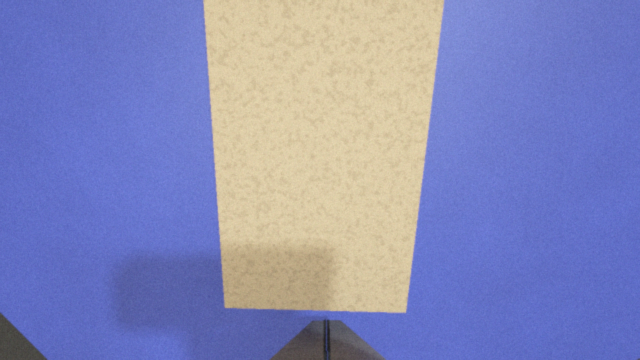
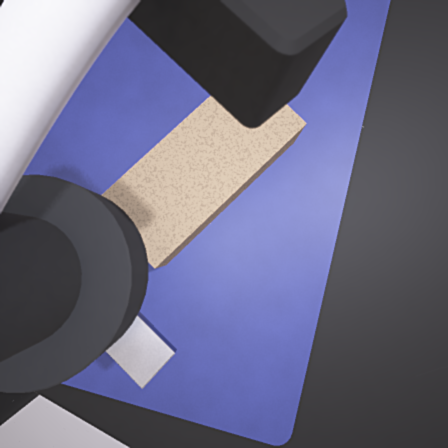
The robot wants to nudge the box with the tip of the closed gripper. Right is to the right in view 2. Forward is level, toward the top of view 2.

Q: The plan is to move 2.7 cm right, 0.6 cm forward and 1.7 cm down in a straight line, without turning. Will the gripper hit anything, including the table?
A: Yes
